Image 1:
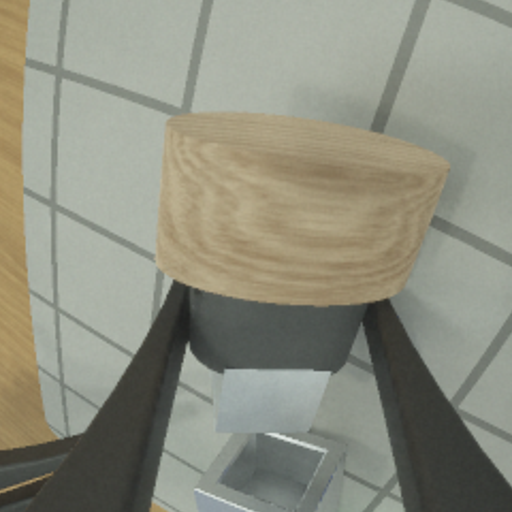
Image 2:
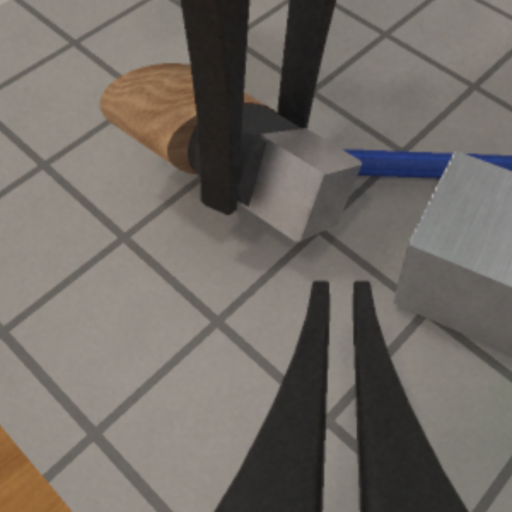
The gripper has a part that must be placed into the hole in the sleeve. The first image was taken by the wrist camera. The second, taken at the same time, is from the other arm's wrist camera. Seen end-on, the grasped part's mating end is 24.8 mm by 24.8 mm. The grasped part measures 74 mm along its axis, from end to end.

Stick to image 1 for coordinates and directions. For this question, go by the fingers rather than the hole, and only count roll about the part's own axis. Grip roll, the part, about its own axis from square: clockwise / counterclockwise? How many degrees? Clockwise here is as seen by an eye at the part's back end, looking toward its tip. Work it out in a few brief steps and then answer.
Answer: Across its tip, its midline runs from (213, 398) to (297, 399)
Square in the fingers, that would run from (213, 393) to (298, 403)
So it's rolled about 9° counterclockwise
=> Counterclockwise, 9°

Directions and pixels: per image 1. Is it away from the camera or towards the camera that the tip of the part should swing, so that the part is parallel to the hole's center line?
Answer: Towards

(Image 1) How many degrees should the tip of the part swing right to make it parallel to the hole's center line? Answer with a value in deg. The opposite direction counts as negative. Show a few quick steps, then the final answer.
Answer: Tip at (256, 398)
50 mm back along its center line: (293, 244)
If it were straight, that would be at (251, 232)
The difference has a component of 41.7 px right
At about 4.61 px/mm, that's 41.7 / 4.61 = 9.0 mm
Its back end leans asin(9.0 / 50) = 10° that way, so its tip points left
=> 10

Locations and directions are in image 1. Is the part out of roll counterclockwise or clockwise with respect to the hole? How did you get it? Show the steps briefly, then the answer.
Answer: Across its tip, its midline runs from (213, 398) to (297, 399)
Matched to the hole, that would run from (219, 380) to (294, 417)
So it's rolled about 33° counterclockwise
=> Counterclockwise

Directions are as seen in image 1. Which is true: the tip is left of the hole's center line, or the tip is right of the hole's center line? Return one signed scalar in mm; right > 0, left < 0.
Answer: -4.6

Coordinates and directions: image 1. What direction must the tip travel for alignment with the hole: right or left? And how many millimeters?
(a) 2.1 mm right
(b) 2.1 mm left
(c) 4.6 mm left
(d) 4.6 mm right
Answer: d
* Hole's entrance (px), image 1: (273, 466)
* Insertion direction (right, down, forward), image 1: [0.00, 0.84, 0.54]
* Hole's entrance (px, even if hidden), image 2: (421, 231)
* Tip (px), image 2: (331, 202)
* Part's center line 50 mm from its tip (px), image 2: (219, 130)
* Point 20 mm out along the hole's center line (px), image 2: (365, 208)
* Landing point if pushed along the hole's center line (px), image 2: (418, 237)
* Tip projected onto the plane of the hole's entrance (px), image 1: (259, 466)
